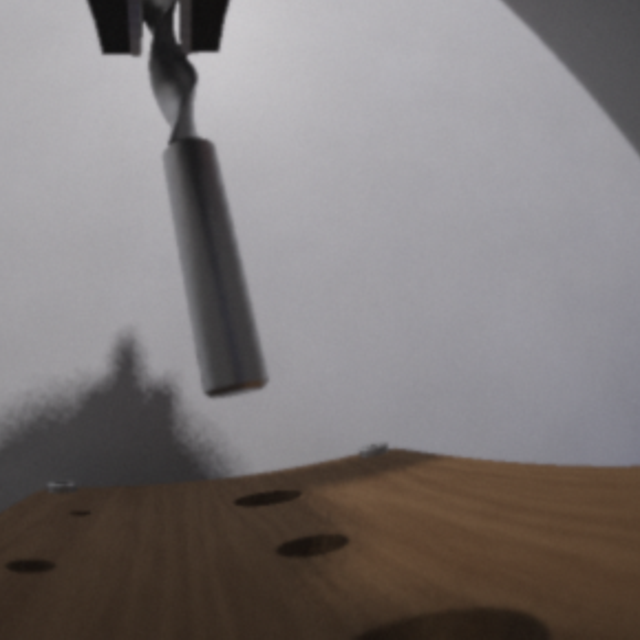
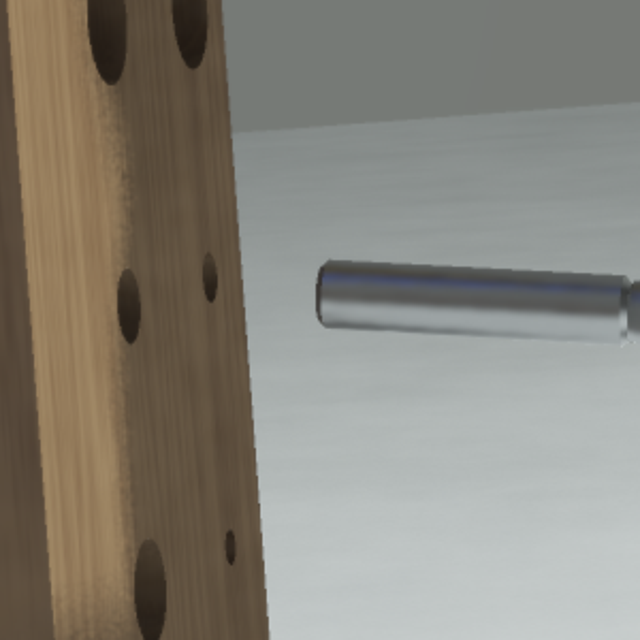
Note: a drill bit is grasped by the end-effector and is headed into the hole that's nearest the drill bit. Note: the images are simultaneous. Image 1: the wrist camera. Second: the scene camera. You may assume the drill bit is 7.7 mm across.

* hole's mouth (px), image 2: (129,306)
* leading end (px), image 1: (237,393)
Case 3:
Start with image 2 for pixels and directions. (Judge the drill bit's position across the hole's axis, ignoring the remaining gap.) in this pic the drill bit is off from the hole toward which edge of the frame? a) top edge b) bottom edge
a
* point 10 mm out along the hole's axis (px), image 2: (215,303)
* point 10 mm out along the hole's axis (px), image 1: (303,468)
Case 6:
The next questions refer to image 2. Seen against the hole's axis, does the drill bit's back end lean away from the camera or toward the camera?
away
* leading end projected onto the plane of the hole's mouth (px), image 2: (145,300)
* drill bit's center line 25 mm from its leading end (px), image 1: (199,205)
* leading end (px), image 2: (320,293)
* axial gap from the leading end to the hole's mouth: 20 mm
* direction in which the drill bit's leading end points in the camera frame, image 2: [-0.94, -0.02, 0.34]
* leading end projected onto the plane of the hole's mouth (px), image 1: (256,555)
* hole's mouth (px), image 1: (312,545)
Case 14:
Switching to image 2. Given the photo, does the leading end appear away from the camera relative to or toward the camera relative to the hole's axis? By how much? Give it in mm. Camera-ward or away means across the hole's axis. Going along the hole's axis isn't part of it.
6 mm away
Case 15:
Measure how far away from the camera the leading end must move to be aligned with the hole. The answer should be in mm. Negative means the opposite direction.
-6
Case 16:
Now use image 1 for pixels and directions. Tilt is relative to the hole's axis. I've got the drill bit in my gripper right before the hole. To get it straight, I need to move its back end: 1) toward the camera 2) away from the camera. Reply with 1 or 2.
1
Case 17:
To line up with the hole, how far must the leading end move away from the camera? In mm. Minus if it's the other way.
1
